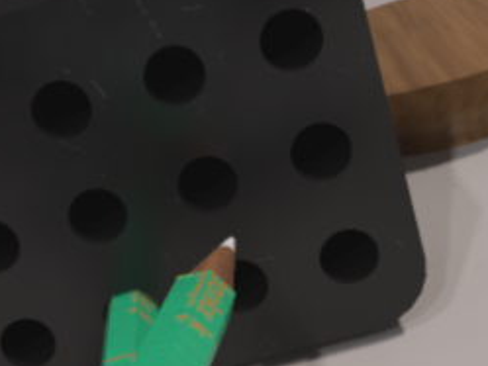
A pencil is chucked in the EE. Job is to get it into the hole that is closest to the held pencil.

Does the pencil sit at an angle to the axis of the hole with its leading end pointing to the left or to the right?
Right
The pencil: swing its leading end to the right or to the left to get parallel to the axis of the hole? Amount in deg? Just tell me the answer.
Left, 13°
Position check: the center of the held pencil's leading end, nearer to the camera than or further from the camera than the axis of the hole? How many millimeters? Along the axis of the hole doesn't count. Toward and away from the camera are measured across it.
Further, 4.6 mm
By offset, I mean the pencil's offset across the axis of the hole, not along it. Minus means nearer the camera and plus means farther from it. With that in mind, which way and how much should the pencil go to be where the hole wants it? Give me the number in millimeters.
-4.6 mm
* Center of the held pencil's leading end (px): (231, 240)
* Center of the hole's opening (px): (207, 184)
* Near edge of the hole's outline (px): (204, 156)
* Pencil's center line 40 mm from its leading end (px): (182, 342)
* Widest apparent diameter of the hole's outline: 61 px
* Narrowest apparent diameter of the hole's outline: 57 px
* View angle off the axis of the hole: 18°
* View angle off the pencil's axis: 25°
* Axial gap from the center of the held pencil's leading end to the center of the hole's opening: 18.7 mm
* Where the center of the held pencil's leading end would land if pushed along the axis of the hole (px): (226, 205)
